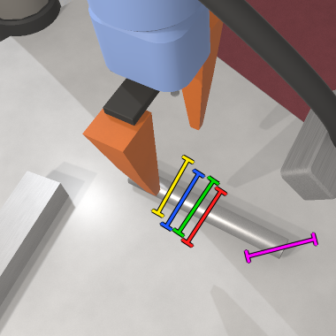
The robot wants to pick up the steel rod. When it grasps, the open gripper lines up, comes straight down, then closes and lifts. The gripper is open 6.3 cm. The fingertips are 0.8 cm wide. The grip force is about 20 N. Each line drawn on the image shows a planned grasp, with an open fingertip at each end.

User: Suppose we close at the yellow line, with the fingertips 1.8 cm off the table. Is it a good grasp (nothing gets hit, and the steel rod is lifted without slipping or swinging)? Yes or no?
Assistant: No
